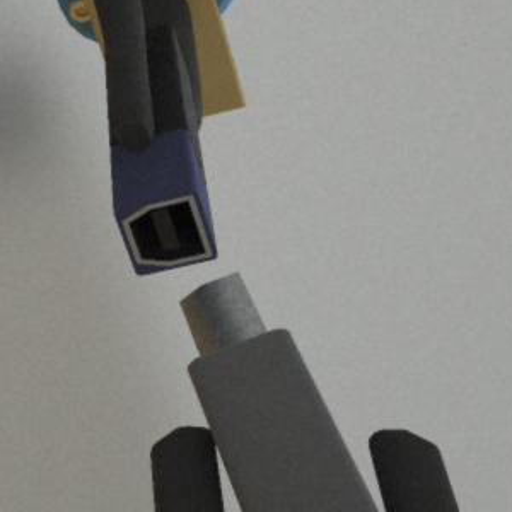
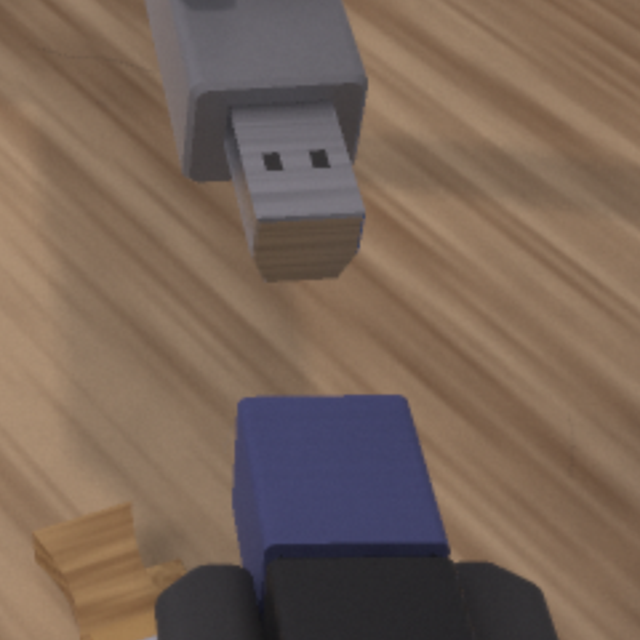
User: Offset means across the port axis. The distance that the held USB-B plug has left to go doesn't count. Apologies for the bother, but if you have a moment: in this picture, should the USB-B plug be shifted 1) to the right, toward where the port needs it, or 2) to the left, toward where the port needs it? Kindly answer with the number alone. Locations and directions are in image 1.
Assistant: 2

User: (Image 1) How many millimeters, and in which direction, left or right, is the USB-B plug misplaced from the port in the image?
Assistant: 5 mm, right

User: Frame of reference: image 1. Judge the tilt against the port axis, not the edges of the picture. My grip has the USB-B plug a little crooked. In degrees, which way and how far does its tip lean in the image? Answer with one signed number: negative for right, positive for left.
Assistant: 11.1°

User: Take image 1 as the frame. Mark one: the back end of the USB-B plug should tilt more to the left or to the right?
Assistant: left

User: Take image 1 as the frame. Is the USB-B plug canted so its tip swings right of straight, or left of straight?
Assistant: Left

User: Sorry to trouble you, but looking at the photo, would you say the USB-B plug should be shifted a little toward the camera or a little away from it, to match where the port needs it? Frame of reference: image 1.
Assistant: away
